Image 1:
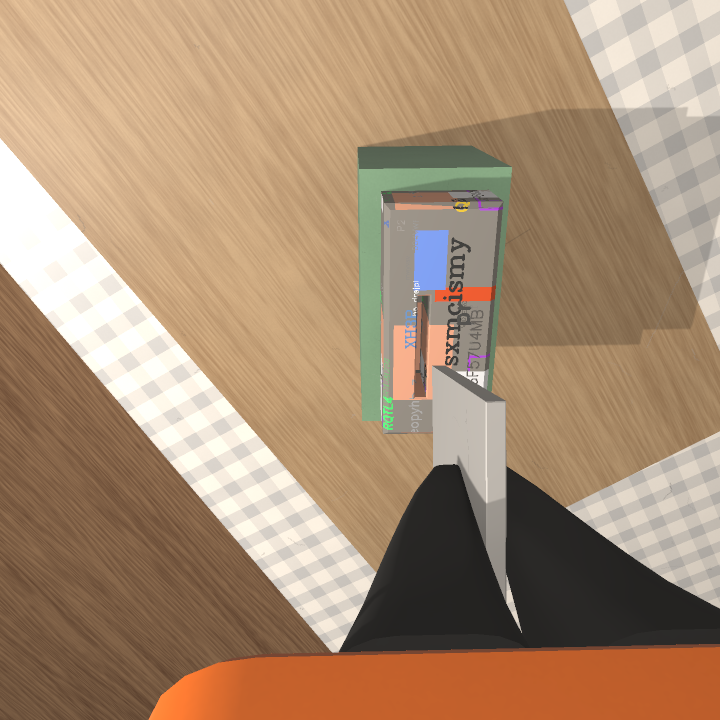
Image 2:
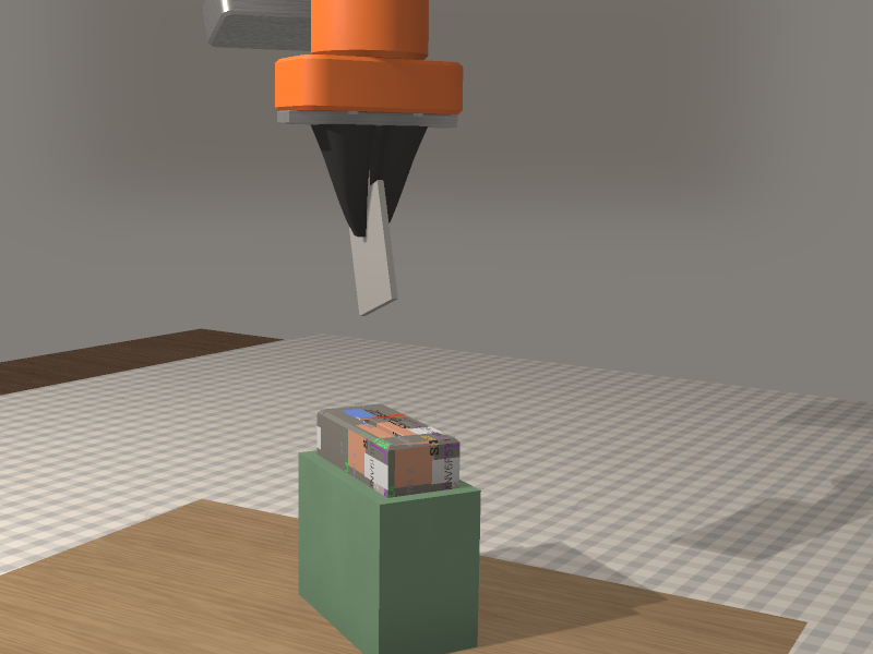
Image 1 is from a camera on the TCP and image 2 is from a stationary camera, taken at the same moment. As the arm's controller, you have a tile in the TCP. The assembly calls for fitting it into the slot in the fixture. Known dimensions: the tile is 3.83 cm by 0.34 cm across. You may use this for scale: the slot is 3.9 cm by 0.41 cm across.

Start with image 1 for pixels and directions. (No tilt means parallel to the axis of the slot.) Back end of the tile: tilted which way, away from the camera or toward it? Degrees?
Toward the camera, 18.8°
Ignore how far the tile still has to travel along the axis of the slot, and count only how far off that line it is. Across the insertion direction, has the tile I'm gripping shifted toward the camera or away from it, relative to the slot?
It has shifted toward the camera.
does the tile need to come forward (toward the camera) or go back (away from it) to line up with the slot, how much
back, 1 mm
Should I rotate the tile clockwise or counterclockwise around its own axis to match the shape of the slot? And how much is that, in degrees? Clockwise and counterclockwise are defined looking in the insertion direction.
0.3° clockwise
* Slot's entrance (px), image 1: (422, 348)
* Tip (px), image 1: (439, 438)
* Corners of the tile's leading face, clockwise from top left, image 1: (431, 365), (444, 365), (446, 509), (433, 509)
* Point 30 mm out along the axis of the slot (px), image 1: (432, 388)
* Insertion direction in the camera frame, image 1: [-0.01, -0.42, 0.91]
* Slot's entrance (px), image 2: (381, 427)
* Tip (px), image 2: (378, 307)
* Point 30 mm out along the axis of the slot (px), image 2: (382, 367)
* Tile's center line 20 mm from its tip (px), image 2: (373, 268)
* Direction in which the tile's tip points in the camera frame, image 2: [0.13, 0.98, -0.16]
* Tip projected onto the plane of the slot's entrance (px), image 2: (377, 427)
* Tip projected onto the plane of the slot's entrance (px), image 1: (416, 346)
